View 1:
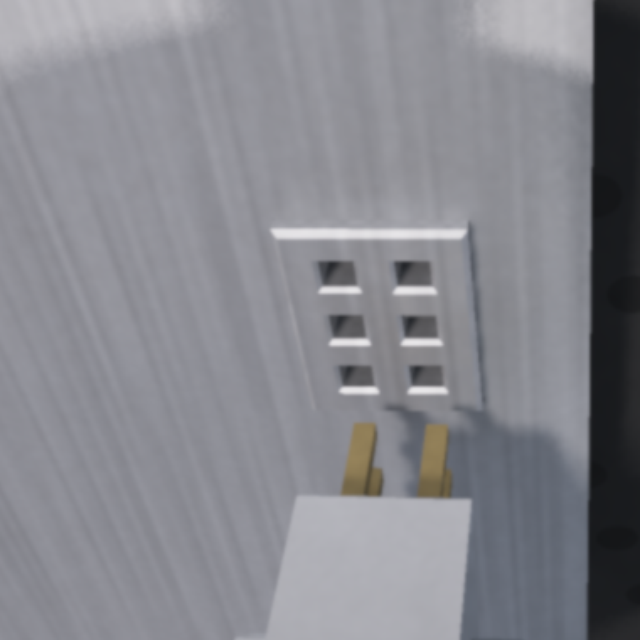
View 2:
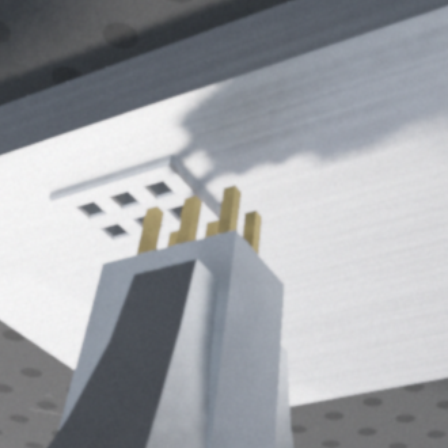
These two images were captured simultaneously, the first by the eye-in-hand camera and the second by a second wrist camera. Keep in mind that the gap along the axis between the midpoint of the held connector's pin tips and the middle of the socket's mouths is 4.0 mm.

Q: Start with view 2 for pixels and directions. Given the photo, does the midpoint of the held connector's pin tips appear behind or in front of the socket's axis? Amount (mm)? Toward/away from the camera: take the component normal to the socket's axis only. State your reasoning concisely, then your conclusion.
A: View 2: tip at (204, 212), socket at (136, 211)
View 1: tip at (407, 474), socket at (383, 330)
Let g be the gap along the axis, d the offset away from view 2's camera, and s the offset to the right in view 2
s ≈ 7.9 mm
In view 2 it looks -1.3 mm out along the axis: 0.83 g + 0.56 d - 0.03 s = -1.3
In view 1 it looks 3.5 mm across the axis (right is positive): -0.9 d - 0.44 s = 3.5
Solving: g = 3.9 mm, d = -7.8 mm
=> in front, 7.8 mm

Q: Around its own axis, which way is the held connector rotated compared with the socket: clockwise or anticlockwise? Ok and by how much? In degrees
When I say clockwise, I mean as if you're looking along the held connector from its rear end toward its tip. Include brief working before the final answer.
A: Across its tip, its midline runs from (161, 223) to (249, 201)
Matched to the socket, that would run from (162, 224) to (248, 200)
So it's rolled about 1° clockwise
=> clockwise, 1°

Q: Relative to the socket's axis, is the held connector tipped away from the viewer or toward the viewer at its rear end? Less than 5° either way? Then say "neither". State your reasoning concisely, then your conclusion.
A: Tip at (204, 212)
10 mm back along its center line: (192, 291)
If it were straight, that would be at (192, 291)
The difference has a component of 0.0 px away from the viewer
At about 4.92 px/mm, that's 0.0 / 4.92 = 0.0 mm
Its rear end leans asin(0.0 / 10) = 0° that way
=> neither
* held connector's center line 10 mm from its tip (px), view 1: (390, 595)
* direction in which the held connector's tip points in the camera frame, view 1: [0.02, -0.67, 0.74]
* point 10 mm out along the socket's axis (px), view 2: (119, 284)
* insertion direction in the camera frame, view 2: [0.02, -0.67, 0.74]
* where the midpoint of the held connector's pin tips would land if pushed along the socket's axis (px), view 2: (208, 184)
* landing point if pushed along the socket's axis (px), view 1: (412, 432)

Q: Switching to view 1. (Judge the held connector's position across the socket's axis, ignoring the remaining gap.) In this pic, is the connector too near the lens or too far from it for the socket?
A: Too far

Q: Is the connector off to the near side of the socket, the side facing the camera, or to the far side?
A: far
